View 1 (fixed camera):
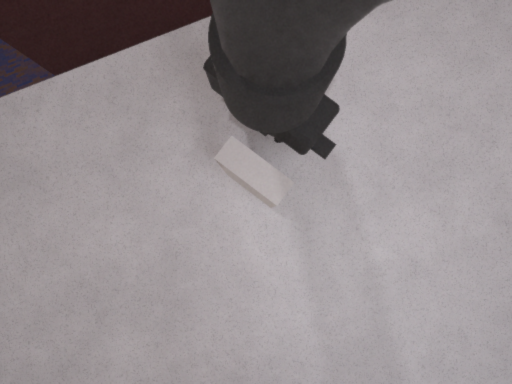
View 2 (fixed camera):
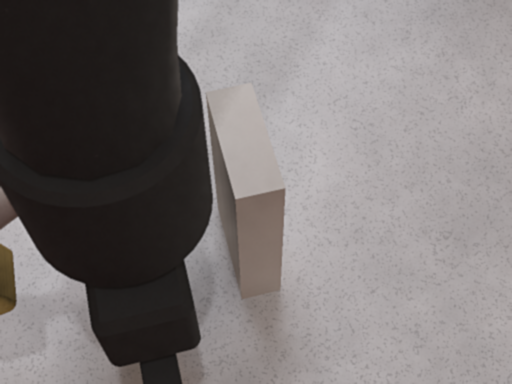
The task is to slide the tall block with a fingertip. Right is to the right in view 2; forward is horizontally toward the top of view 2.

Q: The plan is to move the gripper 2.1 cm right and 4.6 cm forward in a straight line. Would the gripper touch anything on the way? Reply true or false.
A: true
